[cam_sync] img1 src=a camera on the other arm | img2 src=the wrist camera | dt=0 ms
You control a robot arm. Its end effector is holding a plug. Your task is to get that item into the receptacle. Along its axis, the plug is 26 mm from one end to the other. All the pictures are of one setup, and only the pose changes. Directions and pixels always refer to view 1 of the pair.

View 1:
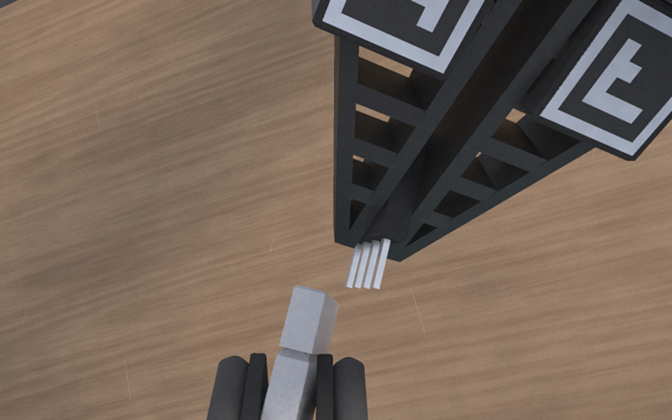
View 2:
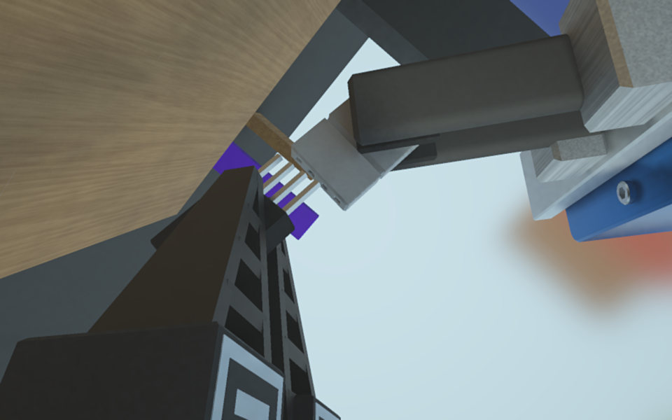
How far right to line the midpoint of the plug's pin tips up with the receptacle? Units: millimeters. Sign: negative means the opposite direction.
-6.2
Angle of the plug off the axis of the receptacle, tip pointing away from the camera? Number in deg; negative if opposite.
1
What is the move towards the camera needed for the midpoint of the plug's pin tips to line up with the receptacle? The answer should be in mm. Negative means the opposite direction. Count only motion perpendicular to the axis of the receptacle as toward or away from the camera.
1.5
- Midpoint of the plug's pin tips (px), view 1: (360, 287)
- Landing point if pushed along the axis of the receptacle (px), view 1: (356, 304)
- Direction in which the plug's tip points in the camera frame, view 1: [-0.25, 0.94, -0.24]

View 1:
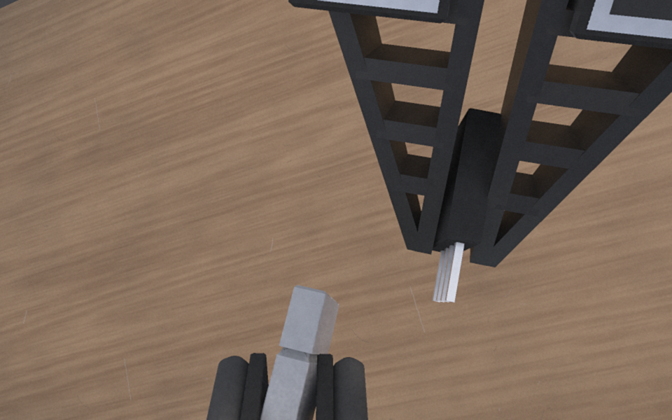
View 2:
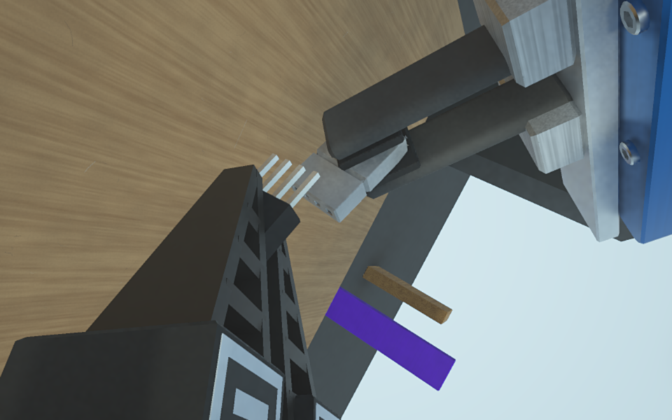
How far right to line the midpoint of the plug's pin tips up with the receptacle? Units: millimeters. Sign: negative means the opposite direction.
-17.9
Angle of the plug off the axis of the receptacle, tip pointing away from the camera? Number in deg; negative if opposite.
5
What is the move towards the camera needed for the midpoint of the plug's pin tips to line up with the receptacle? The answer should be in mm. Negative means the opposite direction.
-7.0
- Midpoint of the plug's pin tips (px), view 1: (442, 301)
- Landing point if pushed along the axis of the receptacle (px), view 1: (439, 318)
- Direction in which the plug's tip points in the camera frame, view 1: [-0.21, 0.96, -0.18]

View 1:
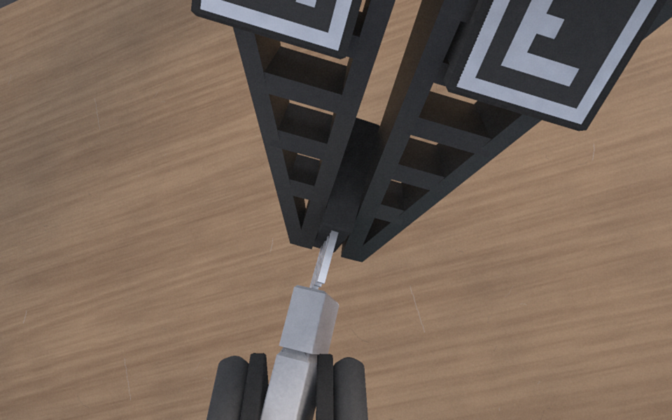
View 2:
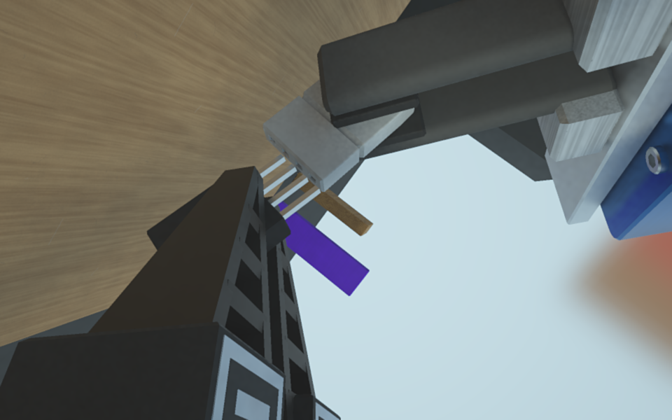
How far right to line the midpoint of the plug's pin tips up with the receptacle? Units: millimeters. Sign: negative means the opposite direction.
0.8
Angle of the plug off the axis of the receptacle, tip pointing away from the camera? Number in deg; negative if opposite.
-3
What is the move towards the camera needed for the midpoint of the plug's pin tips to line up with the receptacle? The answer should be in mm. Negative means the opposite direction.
-2.7
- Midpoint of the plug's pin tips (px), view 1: (315, 287)
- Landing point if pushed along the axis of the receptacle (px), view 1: (314, 291)
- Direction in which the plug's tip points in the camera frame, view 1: [-0.26, 0.91, -0.32]

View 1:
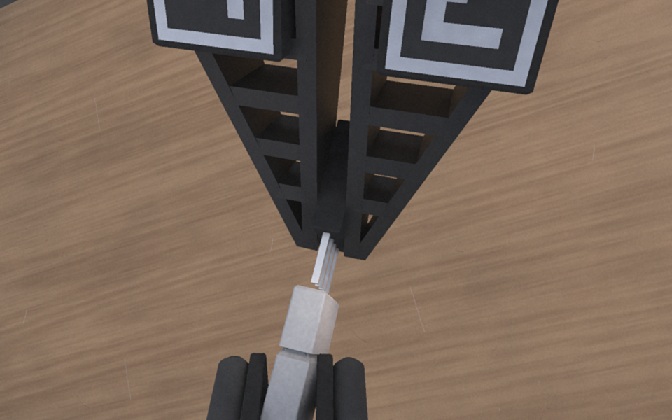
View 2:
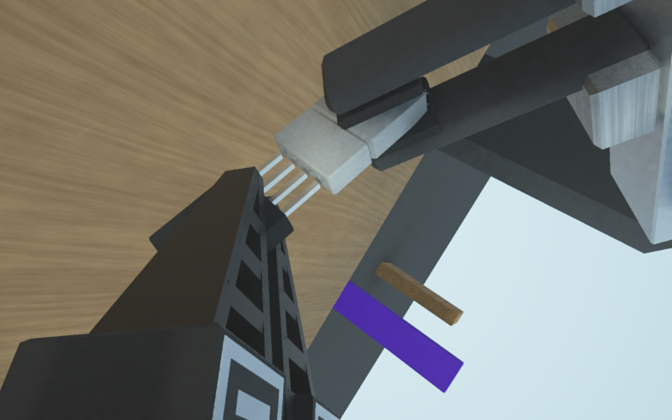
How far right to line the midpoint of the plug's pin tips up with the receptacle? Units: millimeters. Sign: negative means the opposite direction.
0.0
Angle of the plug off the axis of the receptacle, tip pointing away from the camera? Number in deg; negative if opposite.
0
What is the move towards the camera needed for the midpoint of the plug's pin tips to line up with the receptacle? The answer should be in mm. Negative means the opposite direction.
0.0
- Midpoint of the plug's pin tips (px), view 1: (320, 288)
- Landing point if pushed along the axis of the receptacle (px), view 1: (319, 294)
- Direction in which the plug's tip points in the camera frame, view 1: [-0.23, 0.94, -0.26]

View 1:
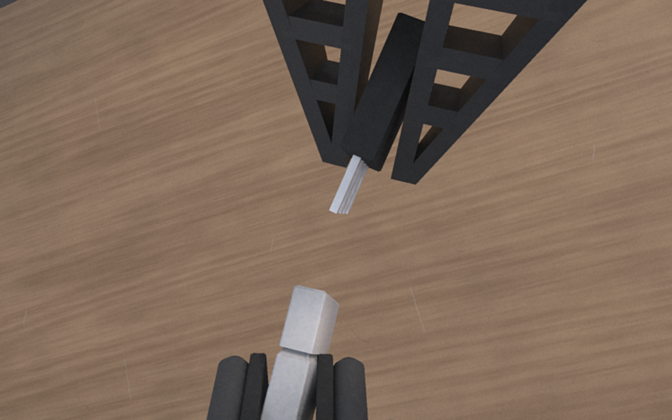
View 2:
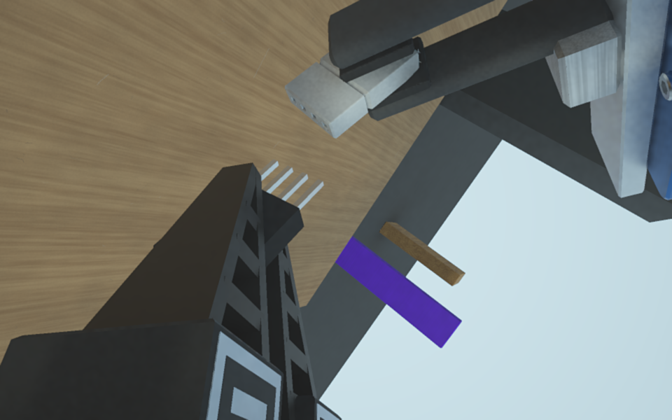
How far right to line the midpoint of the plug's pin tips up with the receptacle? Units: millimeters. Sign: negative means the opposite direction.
-0.1
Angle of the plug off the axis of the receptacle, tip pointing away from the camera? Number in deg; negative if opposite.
18
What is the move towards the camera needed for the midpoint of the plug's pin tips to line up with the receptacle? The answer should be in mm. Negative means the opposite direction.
-11.7
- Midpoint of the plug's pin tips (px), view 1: (339, 212)
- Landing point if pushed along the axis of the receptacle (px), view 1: (321, 287)
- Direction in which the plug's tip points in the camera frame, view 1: [-0.40, 0.91, 0.05]
